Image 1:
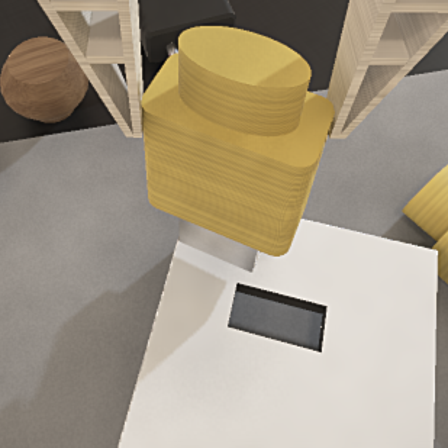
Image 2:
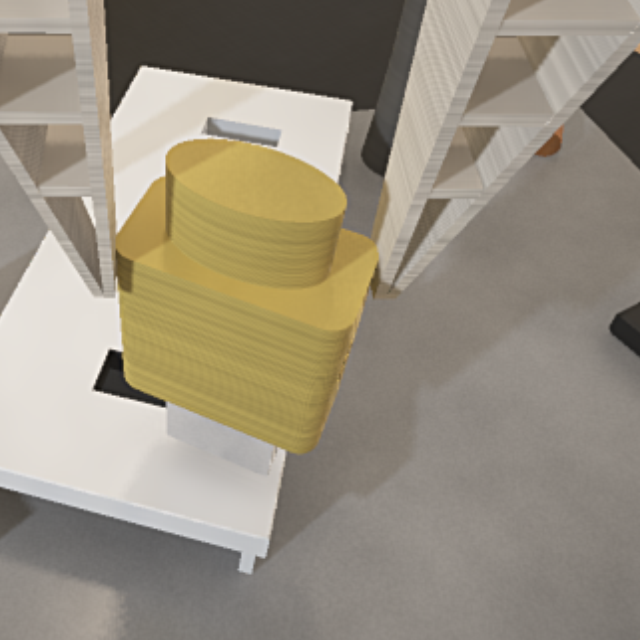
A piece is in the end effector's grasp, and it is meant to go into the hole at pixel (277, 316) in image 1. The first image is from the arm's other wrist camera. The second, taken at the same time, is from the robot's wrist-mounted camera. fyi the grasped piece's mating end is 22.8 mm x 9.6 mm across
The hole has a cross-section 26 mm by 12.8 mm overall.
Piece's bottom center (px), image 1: (221, 243)
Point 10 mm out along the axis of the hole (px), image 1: (282, 305)
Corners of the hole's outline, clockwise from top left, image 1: (237, 282), (327, 306), (321, 352), (227, 326)
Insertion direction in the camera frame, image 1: [0.02, 0.58, 0.81]
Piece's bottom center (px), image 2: (224, 437)
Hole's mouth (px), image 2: (153, 381)
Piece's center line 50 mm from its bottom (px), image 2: (240, 294)
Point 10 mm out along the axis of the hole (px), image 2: (153, 354)
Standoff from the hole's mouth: 6.0 mm
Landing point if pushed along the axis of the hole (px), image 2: (222, 453)
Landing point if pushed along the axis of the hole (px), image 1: (220, 251)

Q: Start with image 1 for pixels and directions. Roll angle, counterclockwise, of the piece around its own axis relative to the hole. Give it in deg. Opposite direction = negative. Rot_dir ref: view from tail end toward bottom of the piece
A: -10

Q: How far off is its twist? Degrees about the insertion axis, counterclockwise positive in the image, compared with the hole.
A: -10

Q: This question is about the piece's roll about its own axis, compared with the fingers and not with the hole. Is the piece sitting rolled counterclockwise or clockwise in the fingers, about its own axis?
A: Clockwise

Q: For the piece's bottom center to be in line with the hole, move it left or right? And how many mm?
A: Right, 19.8 mm

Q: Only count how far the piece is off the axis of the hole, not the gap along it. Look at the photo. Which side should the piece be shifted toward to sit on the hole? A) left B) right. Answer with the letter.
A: B

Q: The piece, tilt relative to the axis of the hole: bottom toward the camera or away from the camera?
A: Toward

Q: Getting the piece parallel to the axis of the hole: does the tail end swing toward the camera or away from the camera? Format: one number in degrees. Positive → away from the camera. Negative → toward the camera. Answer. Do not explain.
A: -5

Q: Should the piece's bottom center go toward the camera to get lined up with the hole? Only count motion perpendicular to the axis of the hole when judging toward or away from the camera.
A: Yes

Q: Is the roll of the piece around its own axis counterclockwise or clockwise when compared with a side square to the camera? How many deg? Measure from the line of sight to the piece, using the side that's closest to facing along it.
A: Clockwise, 16°

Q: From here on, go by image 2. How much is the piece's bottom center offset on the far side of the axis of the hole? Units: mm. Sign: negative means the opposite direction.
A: -17.7
